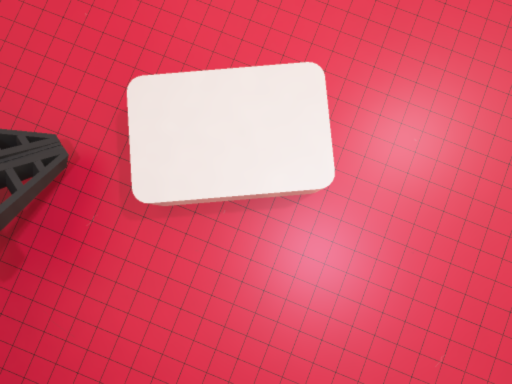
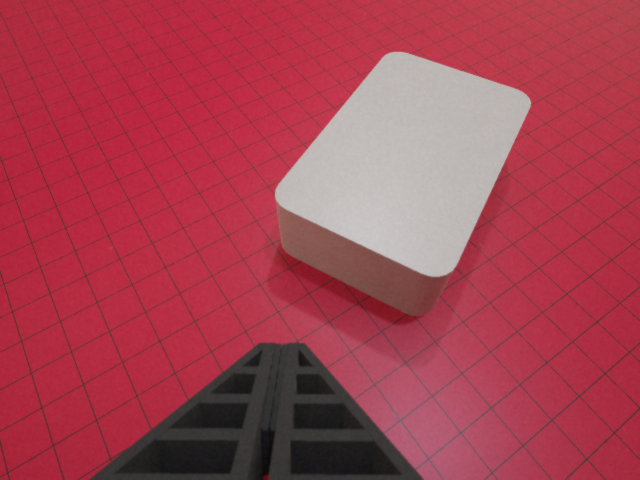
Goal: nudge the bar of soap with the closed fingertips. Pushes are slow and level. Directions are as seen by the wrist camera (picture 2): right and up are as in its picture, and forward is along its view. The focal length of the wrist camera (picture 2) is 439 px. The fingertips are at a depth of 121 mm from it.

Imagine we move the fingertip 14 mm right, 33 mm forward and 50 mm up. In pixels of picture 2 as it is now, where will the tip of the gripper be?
[331, 194]

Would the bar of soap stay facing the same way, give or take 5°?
No.

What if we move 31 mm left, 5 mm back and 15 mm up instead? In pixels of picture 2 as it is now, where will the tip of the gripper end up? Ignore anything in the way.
[161, 311]

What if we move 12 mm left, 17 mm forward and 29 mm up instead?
[247, 256]

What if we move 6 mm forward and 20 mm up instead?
[284, 289]
